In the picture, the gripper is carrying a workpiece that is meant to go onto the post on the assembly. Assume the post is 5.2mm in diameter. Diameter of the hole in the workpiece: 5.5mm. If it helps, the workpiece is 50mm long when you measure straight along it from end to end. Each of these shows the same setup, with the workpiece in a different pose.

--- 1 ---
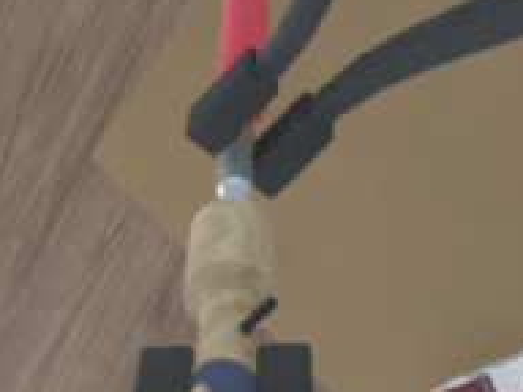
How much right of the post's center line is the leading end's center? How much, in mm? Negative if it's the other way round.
0.0
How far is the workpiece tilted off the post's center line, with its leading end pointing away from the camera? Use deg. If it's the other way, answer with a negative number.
0
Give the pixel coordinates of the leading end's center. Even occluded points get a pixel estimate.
(232, 232)
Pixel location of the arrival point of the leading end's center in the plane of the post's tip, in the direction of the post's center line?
(235, 194)

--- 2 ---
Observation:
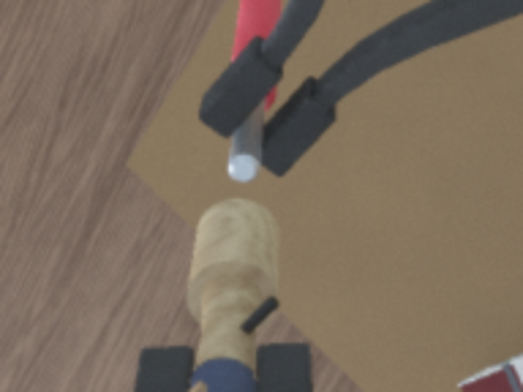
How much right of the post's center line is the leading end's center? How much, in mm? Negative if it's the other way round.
+0.2
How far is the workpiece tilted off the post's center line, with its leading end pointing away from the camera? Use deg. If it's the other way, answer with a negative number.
0
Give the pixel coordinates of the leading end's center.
(238, 234)
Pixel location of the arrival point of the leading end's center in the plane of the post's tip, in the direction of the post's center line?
(246, 157)

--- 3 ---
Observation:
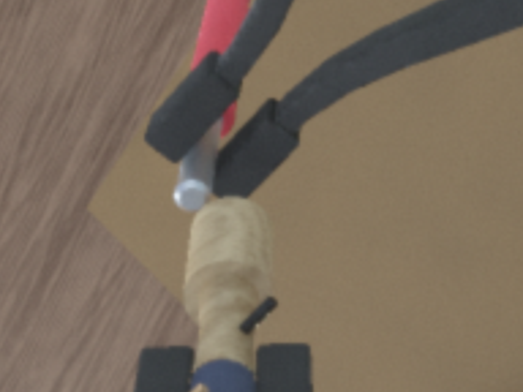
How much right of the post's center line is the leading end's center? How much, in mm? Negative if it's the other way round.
+6.3
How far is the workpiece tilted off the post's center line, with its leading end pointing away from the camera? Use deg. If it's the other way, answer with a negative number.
-4
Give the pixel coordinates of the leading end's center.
(232, 232)
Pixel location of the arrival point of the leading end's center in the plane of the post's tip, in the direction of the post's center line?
(234, 221)

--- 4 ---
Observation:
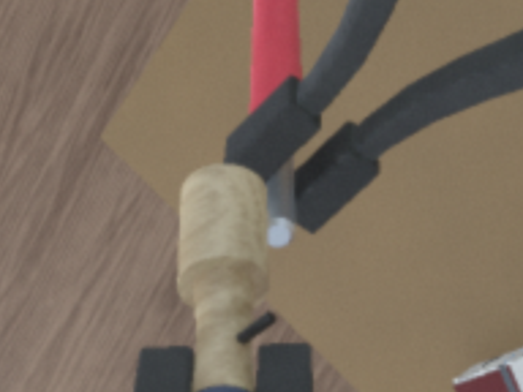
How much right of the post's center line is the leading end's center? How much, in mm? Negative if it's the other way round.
-7.6
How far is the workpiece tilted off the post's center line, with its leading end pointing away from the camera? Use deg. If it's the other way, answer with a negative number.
-14
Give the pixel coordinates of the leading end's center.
(224, 193)
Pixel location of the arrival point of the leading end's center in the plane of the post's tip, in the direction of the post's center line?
(224, 187)

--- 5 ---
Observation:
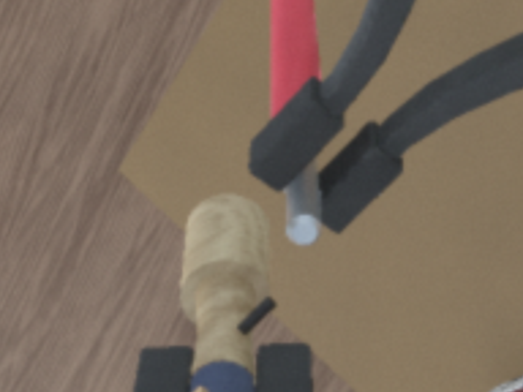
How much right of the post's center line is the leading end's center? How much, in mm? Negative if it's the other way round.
-10.8
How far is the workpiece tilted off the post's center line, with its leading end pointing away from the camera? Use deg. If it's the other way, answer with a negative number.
-1
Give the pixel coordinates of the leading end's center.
(228, 229)
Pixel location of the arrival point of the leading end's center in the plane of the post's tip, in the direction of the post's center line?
(228, 225)

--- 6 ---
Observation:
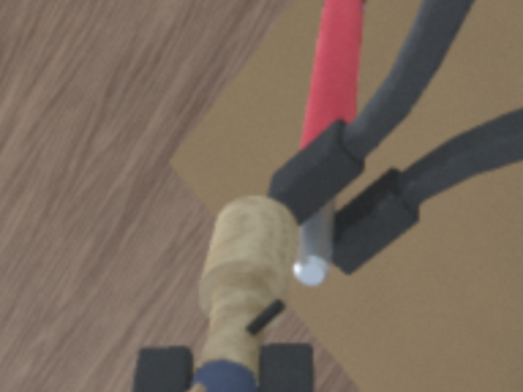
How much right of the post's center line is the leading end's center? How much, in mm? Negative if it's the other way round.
-8.6
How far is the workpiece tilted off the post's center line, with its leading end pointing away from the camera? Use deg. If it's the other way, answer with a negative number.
0
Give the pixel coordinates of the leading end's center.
(257, 230)
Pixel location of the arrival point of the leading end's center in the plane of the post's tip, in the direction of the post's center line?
(257, 230)

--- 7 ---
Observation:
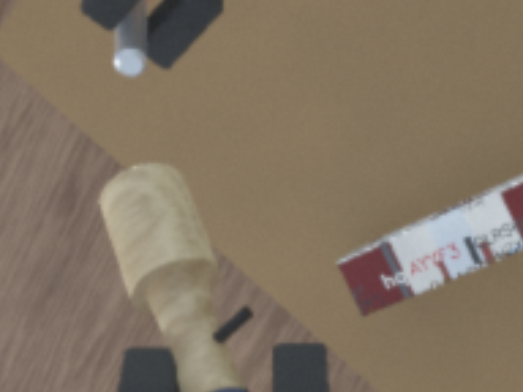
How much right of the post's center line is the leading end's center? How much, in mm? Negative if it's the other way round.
+1.9
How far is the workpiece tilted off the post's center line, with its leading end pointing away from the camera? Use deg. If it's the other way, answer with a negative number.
-14
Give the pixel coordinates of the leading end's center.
(142, 192)
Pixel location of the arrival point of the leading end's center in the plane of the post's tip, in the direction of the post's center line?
(143, 65)

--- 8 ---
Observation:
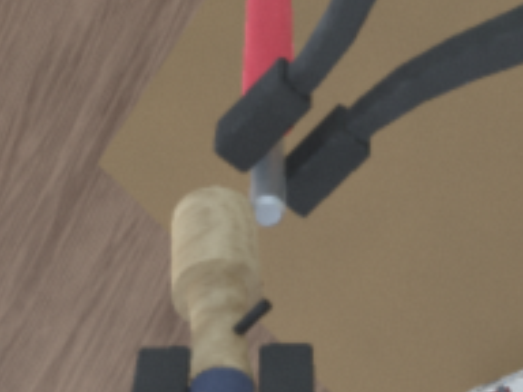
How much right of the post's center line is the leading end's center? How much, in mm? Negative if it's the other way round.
-7.4
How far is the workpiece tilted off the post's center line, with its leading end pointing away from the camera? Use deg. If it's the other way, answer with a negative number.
-4
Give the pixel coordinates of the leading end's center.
(214, 220)
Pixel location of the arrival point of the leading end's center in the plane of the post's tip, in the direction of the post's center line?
(214, 217)
